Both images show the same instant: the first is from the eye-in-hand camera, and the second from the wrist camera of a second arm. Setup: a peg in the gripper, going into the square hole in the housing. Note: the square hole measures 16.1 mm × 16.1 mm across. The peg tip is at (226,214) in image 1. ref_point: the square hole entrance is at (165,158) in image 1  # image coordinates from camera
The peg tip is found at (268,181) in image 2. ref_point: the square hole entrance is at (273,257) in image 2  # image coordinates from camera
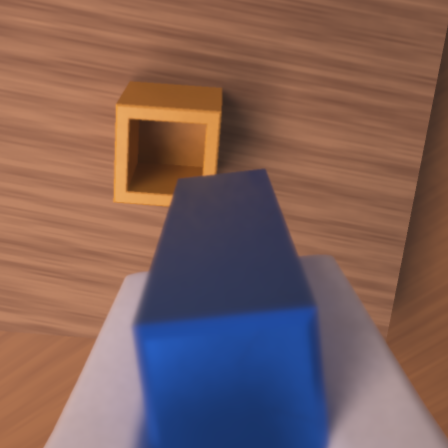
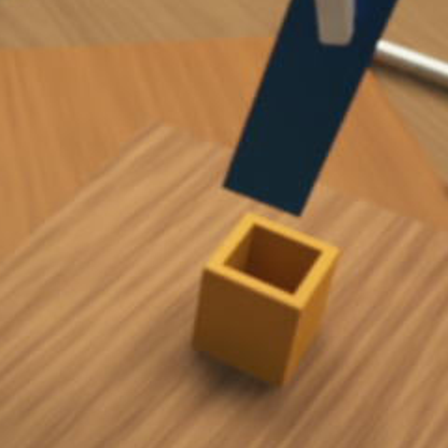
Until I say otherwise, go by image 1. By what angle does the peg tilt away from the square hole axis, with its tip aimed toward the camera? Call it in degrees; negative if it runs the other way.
-8
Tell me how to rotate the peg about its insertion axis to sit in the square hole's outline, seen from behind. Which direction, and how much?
Clockwise, 11 degrees
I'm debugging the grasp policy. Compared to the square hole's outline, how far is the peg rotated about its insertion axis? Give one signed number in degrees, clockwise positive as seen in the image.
-11°
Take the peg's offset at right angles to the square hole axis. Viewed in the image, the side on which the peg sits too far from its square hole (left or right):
Right
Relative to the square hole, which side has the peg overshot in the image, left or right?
Right
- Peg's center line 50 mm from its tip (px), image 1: (230,317)
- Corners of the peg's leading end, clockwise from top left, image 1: (184,182), (259,173), (267,246), (194,254)
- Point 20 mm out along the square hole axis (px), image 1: (157,190)
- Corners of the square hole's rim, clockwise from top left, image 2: (254,222), (323,250), (293,295), (222,264)
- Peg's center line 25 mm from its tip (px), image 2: (311,75)
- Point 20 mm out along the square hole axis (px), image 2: (289,183)
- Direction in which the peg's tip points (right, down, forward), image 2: [-0.17, 0.72, 0.68]
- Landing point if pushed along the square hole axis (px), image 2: (245,292)
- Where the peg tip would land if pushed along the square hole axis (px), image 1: (226,164)
